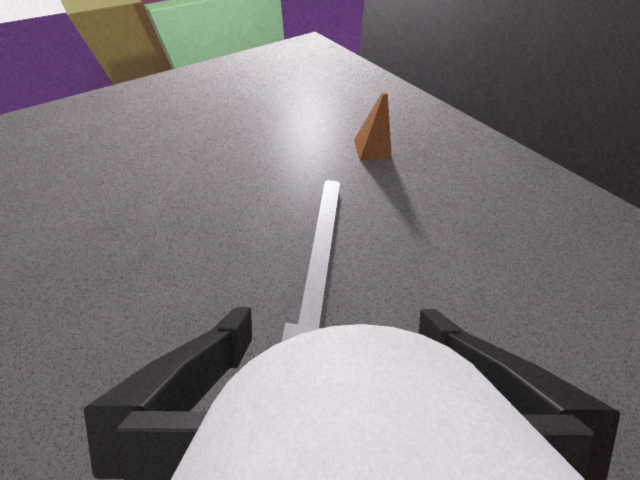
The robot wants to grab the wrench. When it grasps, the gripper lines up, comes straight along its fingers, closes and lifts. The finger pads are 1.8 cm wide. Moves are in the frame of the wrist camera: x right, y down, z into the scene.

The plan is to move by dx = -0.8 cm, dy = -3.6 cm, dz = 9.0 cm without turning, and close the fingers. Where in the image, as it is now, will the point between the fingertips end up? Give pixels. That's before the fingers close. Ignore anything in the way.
(321, 253)

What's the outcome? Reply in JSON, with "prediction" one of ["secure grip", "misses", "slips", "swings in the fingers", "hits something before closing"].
{"prediction": "misses"}

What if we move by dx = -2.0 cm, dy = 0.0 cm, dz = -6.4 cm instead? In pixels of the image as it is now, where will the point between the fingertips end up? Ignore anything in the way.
(284, 399)

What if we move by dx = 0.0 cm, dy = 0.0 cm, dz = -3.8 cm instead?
(341, 357)

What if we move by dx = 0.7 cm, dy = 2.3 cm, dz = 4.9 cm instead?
(340, 332)

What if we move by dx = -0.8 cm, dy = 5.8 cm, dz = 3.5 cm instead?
(321, 389)
